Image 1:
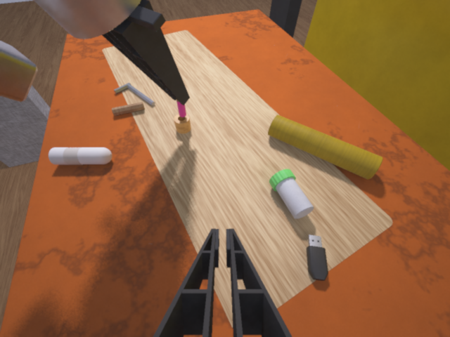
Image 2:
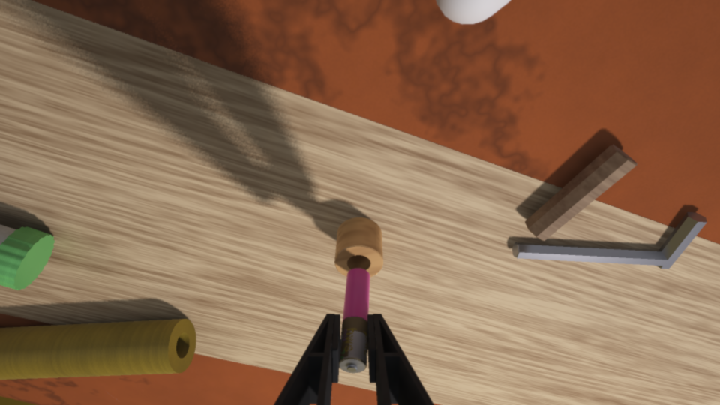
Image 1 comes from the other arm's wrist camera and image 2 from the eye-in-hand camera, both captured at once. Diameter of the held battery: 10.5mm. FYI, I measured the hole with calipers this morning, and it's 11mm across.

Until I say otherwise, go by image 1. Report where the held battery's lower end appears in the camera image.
(182, 114)
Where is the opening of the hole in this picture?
(181, 118)
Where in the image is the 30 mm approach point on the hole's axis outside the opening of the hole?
(178, 100)
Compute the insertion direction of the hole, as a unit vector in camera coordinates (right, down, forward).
[0.00, 0.59, 0.81]
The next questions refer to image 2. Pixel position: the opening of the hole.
(358, 263)
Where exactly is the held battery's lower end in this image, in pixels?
(358, 275)
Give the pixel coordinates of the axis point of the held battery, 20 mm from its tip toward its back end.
(356, 311)
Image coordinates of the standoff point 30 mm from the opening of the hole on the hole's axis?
(357, 318)
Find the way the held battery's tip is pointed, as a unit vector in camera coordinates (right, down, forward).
[0.06, -0.61, 0.79]
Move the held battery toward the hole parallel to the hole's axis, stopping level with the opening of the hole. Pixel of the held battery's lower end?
(358, 268)
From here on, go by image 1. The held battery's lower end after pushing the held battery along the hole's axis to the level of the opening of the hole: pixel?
(183, 117)
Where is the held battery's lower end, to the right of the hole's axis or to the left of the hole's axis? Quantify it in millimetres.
Right, 3 mm
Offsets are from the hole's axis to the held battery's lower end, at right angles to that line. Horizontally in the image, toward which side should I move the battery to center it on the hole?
The left.
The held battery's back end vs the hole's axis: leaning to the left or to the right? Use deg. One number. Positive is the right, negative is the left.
1.2
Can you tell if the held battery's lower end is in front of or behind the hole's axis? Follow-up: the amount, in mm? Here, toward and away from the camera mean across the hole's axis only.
Behind, 2 mm
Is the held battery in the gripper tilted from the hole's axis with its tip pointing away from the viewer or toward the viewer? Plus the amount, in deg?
Away, 1.6°
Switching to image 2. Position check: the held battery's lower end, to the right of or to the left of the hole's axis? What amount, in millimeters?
0 mm
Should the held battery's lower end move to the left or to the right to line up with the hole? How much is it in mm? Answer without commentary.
0 mm
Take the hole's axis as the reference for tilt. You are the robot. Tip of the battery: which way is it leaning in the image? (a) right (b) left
a
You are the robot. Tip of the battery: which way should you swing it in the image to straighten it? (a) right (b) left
b
